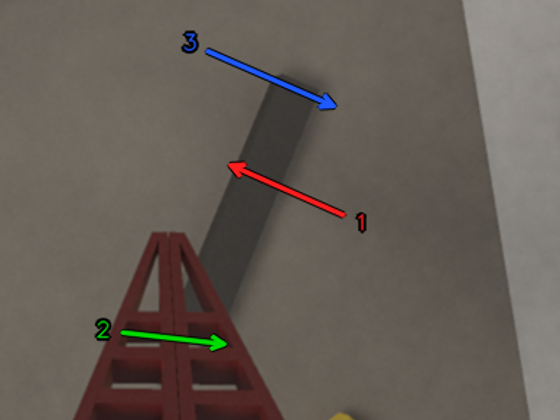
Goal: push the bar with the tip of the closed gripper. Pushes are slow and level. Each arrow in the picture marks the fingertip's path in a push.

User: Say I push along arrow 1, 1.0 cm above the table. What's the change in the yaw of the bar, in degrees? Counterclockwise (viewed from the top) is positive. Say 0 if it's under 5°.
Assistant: 24
